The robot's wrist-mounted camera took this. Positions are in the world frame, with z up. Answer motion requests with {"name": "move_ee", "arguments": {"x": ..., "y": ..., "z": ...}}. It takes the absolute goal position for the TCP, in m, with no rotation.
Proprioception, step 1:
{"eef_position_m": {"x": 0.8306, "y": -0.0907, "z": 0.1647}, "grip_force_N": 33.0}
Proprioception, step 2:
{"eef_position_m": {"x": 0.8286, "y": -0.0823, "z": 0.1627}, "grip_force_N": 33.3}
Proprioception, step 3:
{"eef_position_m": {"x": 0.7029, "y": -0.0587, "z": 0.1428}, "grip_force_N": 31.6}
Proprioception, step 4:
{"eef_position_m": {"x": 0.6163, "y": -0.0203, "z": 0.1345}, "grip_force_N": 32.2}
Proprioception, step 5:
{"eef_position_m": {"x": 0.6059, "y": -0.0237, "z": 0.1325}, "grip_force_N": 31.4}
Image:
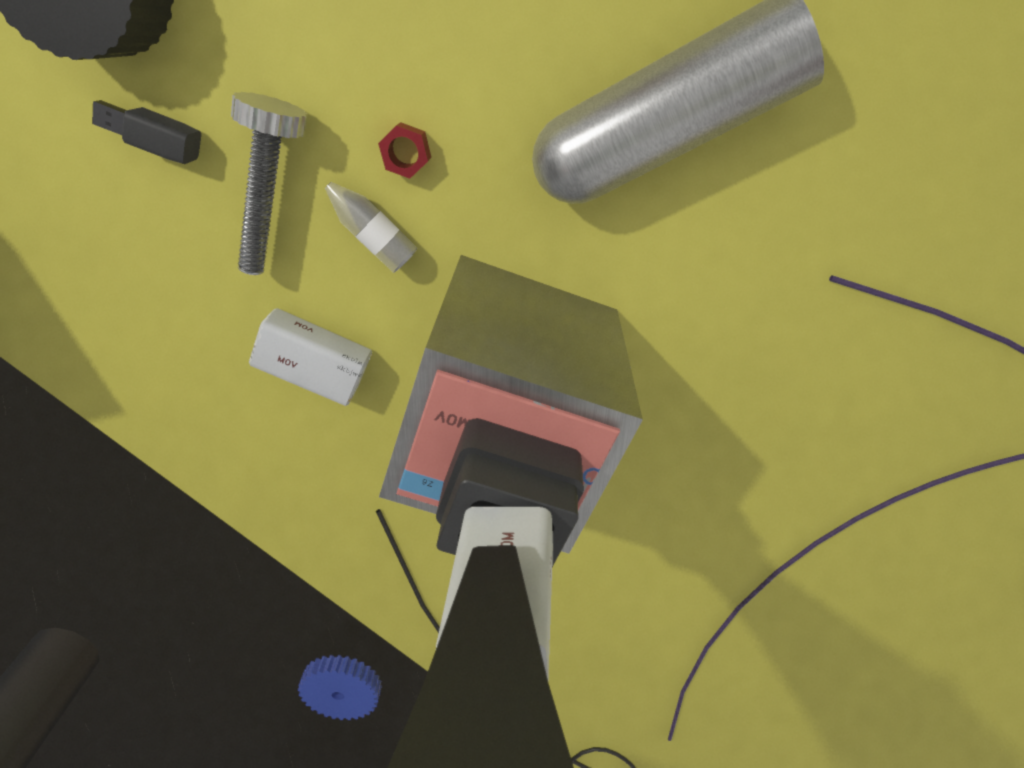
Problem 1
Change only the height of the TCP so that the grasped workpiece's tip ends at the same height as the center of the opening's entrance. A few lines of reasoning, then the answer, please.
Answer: Now at {"x": 0.6059, "y": -0.0237, "z": 0.1325}
Move by {"x": 0.0000, "y": 0.0000, "z": -0.0005}
x: 0.6059 + 0.0000 = 0.6059
y: -0.0237 + 0.0000 = -0.0237
z: 0.1325 - 0.0005 = 0.1320
So: {"name": "move_ee", "arguments": {"x": 0.6059, "y": -0.0237, "z": 0.1320}}
